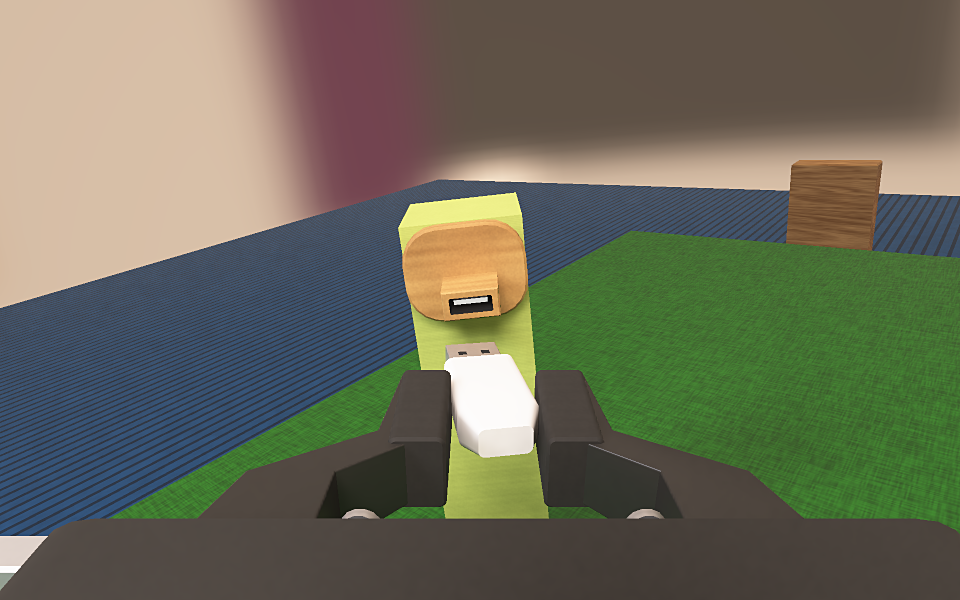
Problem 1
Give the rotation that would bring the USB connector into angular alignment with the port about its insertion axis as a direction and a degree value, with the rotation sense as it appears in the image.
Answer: anticlockwise 6.4 deg

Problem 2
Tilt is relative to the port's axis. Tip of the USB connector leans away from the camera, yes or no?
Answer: Yes

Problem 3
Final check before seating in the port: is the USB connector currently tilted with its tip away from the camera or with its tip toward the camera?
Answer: It is tilted with its tip 2.6° away from the camera.

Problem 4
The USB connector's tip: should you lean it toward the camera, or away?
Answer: toward

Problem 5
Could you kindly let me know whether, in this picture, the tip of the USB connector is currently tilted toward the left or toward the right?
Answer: The tip is tilted toward the left.

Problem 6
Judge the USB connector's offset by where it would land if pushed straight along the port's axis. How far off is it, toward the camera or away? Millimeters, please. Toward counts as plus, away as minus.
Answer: -1.2 mm

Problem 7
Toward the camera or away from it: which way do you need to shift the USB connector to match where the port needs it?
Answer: Toward

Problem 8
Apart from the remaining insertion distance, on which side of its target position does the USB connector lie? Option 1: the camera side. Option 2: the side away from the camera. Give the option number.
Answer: 2
